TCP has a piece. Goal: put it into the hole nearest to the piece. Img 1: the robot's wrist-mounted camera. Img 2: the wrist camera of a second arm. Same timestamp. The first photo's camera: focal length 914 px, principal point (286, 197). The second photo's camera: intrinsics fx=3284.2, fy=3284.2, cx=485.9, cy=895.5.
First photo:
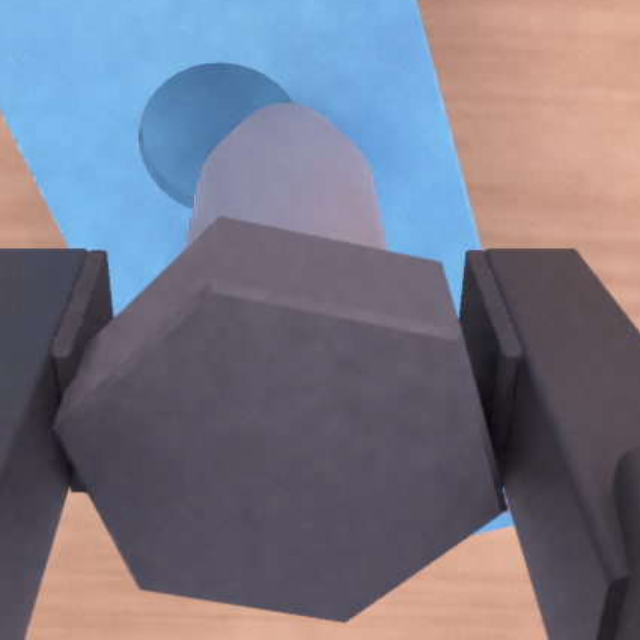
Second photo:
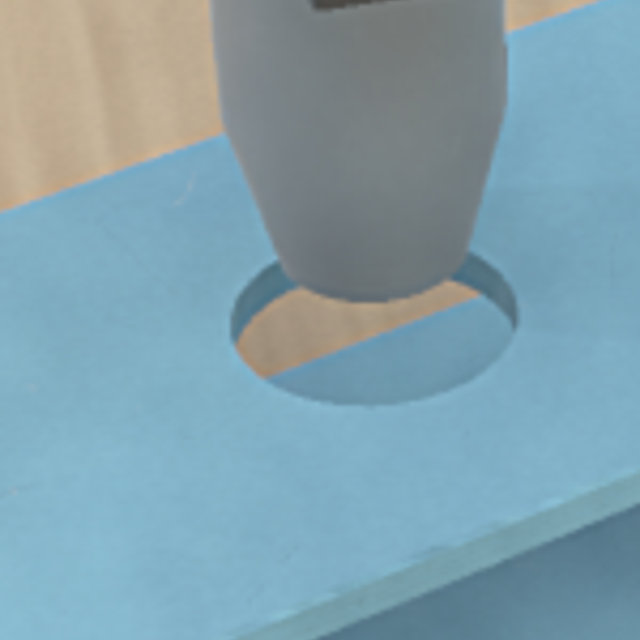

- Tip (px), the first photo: (286, 155)
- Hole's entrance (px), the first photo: (221, 142)
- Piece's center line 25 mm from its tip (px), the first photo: (286, 268)
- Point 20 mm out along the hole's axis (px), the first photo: (208, 225)
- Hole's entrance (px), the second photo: (374, 317)
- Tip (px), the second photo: (373, 246)
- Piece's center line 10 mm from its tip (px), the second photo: (364, 119)
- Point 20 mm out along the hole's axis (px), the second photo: (356, 54)
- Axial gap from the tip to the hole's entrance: 0.4 mm
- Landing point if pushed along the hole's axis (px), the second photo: (373, 251)
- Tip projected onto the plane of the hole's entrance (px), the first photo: (286, 154)
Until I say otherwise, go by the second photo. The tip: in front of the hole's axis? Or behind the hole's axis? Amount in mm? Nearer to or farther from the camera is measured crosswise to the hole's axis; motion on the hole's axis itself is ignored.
7.6 mm behind
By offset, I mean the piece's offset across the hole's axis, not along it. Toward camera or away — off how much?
7.6 mm away from the camera.
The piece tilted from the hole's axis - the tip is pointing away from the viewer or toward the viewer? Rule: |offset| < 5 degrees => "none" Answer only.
none
